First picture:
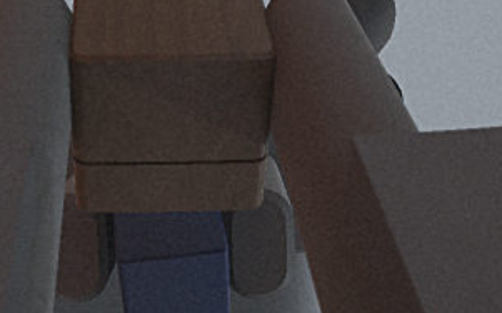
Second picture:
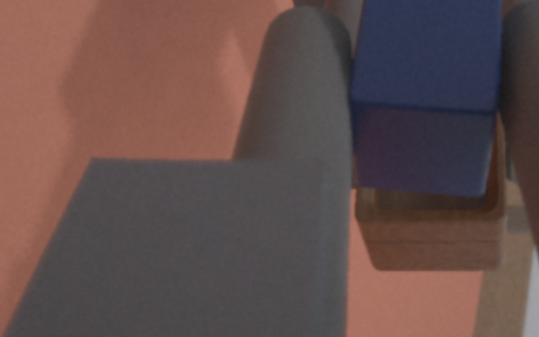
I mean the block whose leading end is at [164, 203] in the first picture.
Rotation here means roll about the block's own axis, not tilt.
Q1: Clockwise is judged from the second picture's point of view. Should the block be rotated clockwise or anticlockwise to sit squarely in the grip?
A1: Anticlockwise
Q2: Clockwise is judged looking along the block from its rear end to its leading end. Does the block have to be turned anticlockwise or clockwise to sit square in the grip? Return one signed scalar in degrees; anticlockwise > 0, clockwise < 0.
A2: +8
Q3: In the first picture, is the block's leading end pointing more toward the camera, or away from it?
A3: Toward
